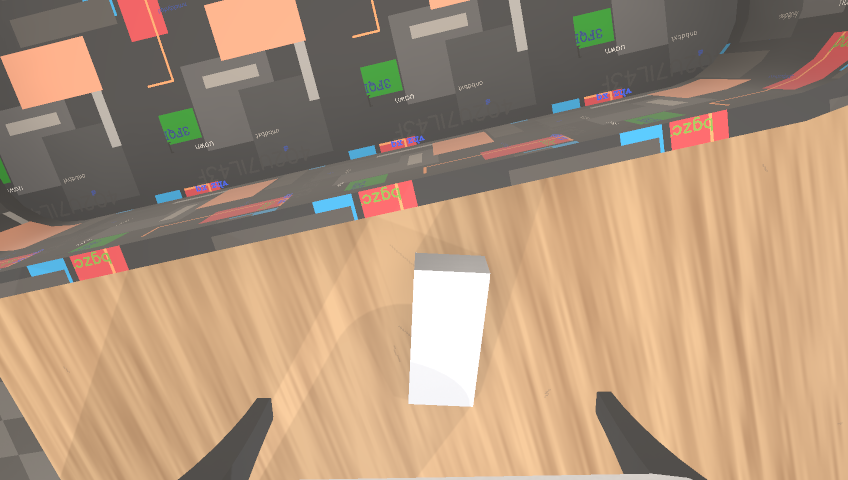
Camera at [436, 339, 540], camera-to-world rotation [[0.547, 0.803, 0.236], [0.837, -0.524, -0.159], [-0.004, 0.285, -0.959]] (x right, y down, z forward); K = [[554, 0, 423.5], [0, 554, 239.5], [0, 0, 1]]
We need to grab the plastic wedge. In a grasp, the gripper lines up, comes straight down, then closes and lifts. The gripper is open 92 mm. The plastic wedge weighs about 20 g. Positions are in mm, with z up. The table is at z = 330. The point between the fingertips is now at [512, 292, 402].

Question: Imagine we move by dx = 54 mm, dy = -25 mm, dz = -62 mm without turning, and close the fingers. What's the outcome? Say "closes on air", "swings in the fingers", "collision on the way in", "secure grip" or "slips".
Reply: closes on air

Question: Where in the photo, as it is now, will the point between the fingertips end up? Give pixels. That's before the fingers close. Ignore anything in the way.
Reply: [450, 442]
